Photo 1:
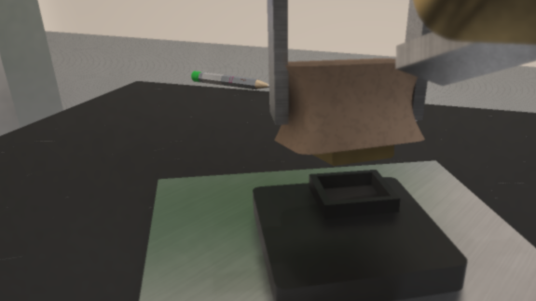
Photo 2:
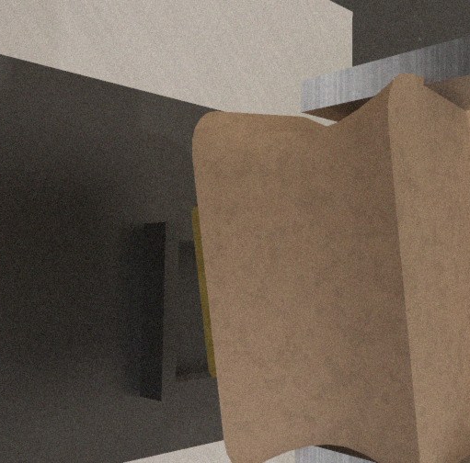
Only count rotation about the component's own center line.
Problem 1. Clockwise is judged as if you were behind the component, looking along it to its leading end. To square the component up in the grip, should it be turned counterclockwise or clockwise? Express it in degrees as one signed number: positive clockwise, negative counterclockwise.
9.8
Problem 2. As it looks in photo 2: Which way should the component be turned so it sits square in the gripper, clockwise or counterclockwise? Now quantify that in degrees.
Clockwise, 9.8°
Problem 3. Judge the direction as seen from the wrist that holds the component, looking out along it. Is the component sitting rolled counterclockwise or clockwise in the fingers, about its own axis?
Counterclockwise
